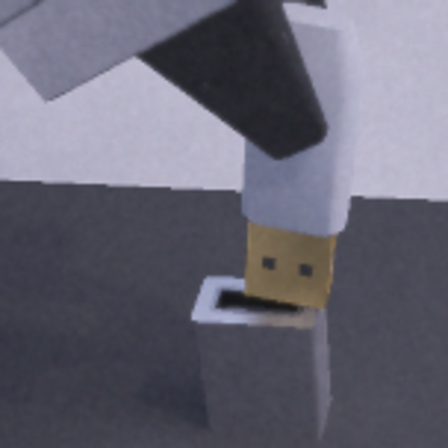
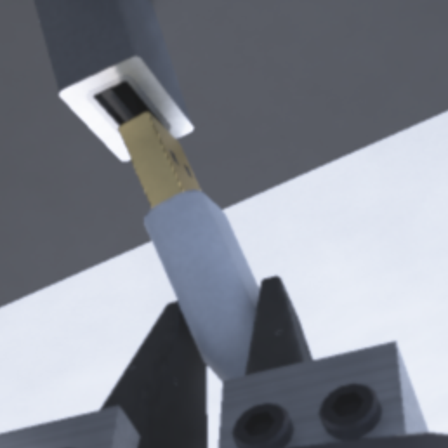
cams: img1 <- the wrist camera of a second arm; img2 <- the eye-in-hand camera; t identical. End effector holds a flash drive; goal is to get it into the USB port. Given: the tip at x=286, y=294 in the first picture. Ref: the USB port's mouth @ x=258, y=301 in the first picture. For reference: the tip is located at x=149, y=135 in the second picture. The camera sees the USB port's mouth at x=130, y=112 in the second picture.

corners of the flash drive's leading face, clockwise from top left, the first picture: x=249, y=278, x=329, y=294, x=325, y=311, x=243, y=295
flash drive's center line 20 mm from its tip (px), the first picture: x=299, y=158
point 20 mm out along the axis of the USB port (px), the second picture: x=171, y=248
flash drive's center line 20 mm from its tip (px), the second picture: x=209, y=270
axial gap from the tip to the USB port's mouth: 1 mm
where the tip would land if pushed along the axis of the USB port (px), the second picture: x=146, y=127
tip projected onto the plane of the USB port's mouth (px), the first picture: x=287, y=301
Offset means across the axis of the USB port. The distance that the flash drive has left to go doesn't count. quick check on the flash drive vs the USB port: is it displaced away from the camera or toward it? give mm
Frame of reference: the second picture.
away from the camera, 4 mm
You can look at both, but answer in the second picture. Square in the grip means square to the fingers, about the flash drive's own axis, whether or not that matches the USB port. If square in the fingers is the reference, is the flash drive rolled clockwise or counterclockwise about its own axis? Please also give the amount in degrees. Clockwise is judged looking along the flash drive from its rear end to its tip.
clockwise, 2 deg
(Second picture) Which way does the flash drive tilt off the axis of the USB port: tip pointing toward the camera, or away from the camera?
toward
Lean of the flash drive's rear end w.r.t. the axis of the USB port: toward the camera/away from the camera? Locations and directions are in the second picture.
away
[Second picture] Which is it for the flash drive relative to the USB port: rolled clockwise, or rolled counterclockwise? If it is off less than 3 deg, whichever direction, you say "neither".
neither
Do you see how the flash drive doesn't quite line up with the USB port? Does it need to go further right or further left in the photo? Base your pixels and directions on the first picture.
It needs to go further left.
